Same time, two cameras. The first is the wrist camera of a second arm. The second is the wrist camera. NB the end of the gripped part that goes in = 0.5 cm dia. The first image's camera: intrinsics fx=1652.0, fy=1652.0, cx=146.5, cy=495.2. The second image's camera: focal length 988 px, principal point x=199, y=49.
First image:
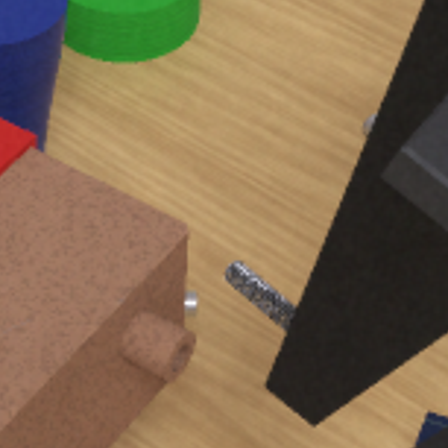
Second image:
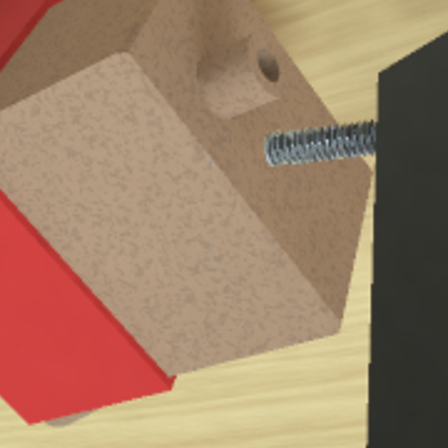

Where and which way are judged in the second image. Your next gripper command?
Tilt the gripped part's rear end 13.6° up in the image and 7.0° closer to the camera, pivoting on its tip. Move the gripped part 12 mm up in the image and 28 mm farther from the camera. Then push it straight in.
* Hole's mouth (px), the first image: x=180, y=357
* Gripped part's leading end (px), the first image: x=232, y=270
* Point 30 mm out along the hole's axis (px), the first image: x=303, y=422
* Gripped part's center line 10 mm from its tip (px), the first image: x=267, y=299
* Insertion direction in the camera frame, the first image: [-0.82, -0.46, 0.33]
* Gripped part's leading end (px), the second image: x=270, y=149
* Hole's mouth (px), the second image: x=268, y=64
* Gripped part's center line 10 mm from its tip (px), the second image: x=337, y=141
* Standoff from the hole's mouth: 10 mm
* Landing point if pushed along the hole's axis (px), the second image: x=216, y=170
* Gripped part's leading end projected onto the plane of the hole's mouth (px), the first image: x=189, y=248

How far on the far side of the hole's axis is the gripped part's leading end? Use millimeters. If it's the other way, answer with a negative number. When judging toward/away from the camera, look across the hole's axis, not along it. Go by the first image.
-23
